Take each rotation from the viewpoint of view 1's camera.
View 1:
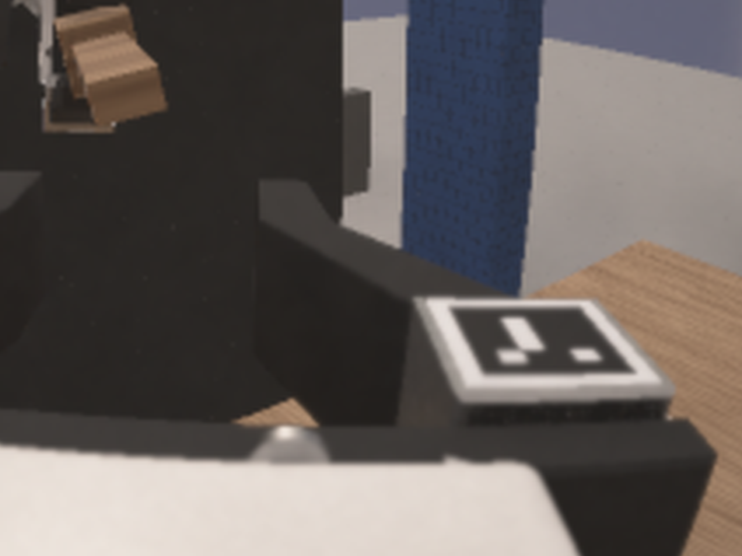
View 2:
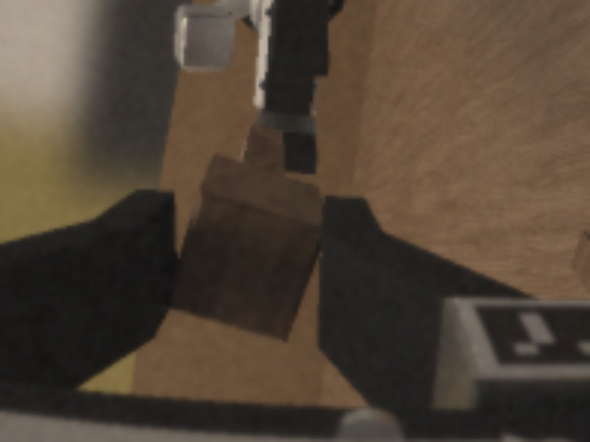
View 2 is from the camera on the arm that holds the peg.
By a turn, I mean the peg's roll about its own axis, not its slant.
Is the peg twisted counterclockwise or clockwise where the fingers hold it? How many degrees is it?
Counterclockwise, 17.4°
